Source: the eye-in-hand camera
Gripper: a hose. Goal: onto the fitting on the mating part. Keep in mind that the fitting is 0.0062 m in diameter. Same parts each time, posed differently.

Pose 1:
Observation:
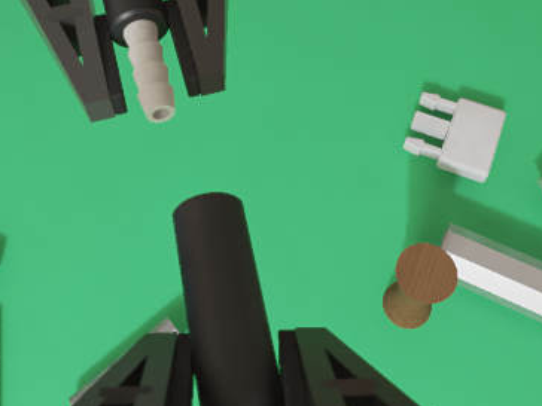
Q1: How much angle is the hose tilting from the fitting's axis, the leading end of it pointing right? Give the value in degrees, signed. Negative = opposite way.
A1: 4
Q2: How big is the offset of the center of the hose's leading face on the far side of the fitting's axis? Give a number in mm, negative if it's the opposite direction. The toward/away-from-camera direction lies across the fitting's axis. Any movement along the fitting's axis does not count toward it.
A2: 1.6
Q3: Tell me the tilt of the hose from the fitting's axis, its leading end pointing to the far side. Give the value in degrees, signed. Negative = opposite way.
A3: 4
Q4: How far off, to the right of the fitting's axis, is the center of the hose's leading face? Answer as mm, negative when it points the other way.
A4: 3.4

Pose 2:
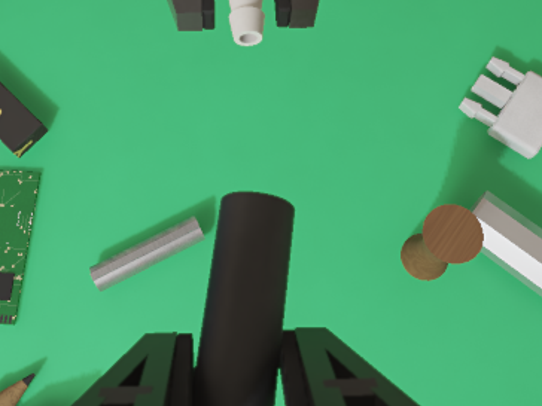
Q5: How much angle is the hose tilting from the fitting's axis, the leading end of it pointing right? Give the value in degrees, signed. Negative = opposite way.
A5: 10
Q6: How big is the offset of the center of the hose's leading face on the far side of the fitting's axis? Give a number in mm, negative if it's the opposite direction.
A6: -1.6
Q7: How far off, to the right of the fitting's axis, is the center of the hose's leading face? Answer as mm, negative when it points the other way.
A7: 0.1
